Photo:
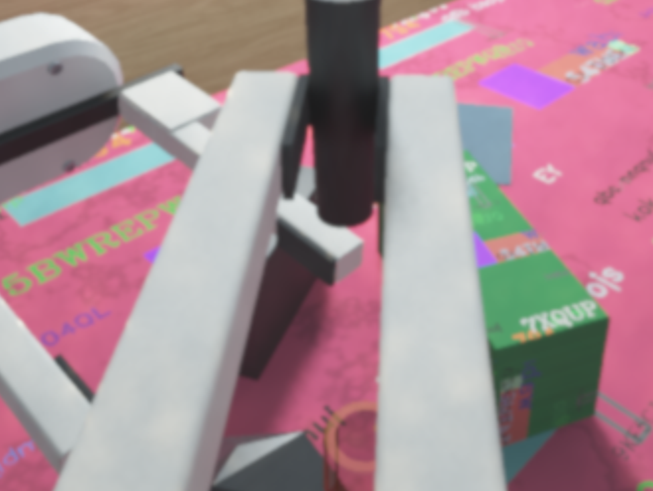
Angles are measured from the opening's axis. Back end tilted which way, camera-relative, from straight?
Away from the camera.
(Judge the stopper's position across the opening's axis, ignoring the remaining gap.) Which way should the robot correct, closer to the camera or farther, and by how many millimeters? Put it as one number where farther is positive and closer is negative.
-4.4 mm
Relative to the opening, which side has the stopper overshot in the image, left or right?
Left
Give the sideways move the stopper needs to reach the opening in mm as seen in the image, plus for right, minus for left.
+4.0 mm
